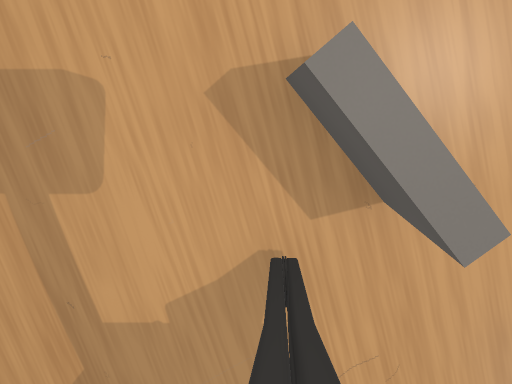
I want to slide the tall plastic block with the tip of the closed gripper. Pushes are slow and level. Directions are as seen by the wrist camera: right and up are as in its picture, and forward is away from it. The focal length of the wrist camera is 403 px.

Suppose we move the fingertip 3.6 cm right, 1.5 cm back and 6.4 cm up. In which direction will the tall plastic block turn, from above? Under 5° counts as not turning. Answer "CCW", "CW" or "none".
CCW

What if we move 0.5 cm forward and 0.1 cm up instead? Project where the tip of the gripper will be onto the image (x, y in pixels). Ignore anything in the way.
[282, 259]

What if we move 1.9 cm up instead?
[283, 217]
